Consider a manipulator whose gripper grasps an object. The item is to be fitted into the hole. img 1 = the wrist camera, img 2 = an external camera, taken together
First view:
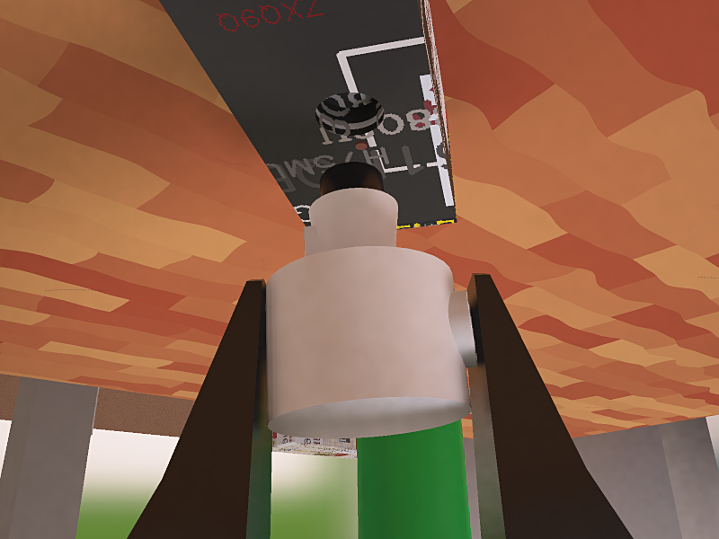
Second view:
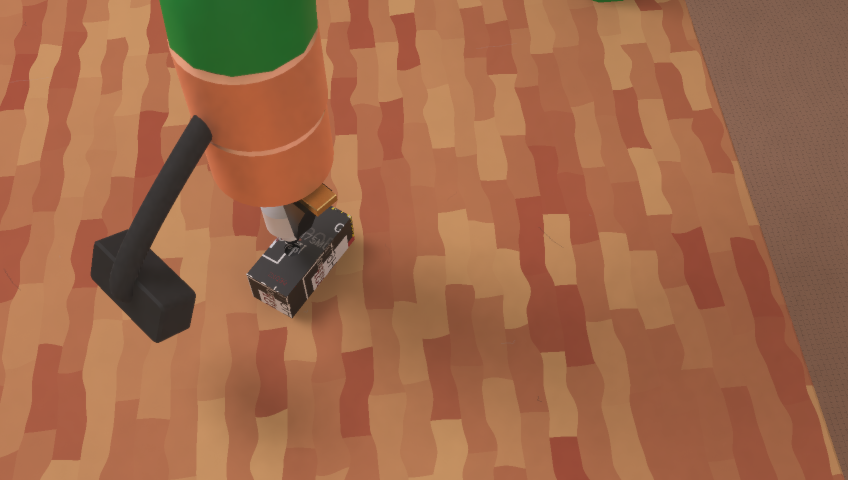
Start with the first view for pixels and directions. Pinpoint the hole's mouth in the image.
[349, 115]
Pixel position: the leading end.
[351, 178]
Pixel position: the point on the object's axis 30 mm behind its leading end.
[365, 365]
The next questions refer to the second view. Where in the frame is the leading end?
[292, 238]
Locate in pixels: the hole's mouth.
[292, 249]
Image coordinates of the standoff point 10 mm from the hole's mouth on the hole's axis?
[290, 240]
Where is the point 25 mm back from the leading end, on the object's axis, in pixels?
[285, 214]
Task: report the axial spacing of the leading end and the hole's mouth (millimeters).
11 mm
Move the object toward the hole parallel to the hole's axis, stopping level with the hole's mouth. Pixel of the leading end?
[294, 247]
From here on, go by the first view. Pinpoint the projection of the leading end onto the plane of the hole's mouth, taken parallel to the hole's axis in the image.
[350, 121]
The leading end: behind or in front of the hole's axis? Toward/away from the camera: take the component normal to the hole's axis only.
behind
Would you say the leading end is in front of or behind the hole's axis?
behind
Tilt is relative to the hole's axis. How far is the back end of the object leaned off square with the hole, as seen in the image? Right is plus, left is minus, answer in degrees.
3°
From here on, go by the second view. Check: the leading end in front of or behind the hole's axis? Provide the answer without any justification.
behind
